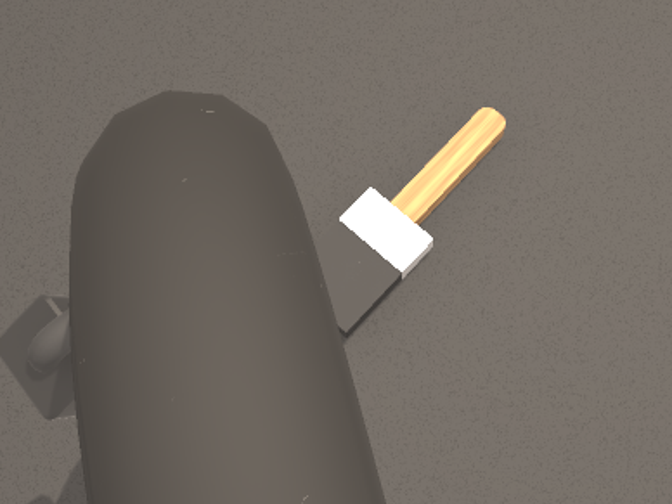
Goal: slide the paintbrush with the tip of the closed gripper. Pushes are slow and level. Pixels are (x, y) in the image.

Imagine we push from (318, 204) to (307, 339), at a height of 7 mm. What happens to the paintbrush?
It slides, and turns counterclockwise by about 20° (seen from above).
